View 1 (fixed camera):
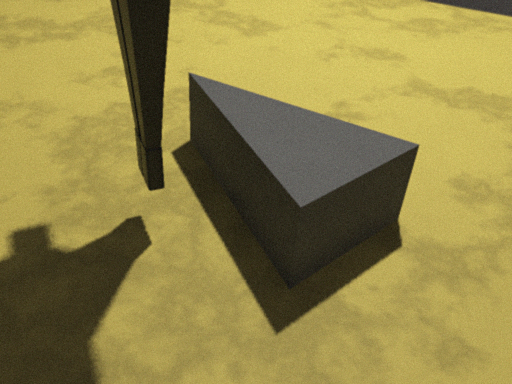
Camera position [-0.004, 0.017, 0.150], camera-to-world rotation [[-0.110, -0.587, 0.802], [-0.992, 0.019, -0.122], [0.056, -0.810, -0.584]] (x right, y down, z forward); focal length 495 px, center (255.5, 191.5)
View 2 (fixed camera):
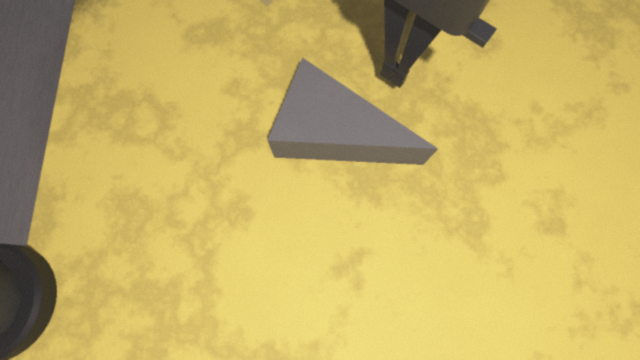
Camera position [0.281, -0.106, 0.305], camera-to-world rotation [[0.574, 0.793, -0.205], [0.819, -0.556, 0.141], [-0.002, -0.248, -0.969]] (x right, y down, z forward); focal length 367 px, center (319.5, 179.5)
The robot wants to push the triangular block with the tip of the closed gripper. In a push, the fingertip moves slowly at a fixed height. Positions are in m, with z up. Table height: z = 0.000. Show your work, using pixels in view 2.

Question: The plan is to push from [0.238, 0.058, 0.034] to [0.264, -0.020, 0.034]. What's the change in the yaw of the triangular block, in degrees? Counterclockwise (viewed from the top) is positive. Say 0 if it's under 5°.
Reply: Center of mass: [334, 125]
Path: [457, 107] to [401, 186]
Looking along the push, its line passes 0.073 m left of the center of mass.
Pushing on the left turns it clockwise.
Answer: -28
